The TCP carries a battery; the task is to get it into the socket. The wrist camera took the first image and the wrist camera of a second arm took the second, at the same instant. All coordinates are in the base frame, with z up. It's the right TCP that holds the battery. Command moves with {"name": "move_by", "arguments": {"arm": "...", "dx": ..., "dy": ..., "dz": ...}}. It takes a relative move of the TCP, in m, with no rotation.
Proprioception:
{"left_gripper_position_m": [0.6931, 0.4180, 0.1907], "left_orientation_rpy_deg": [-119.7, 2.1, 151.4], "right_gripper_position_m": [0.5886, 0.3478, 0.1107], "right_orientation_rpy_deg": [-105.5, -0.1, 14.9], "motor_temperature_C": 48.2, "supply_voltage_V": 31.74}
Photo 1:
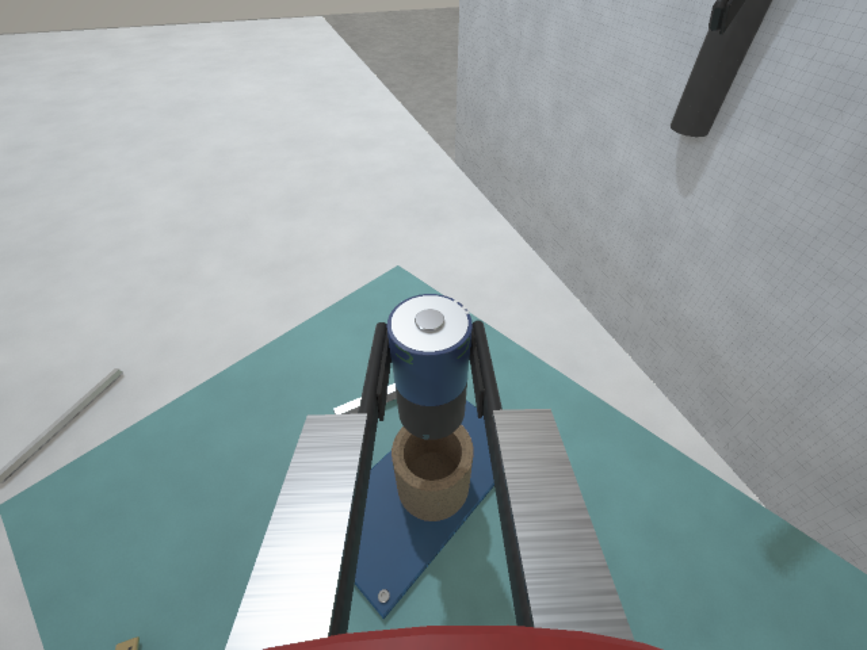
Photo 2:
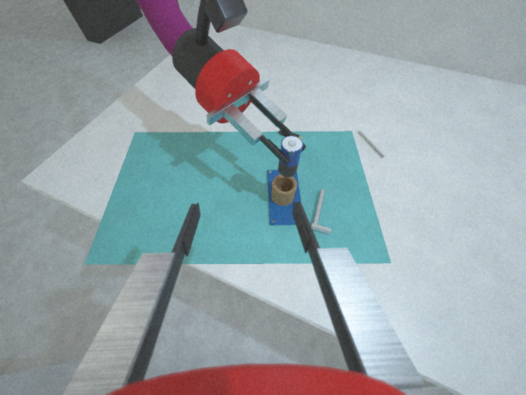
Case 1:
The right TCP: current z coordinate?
0.1107 m
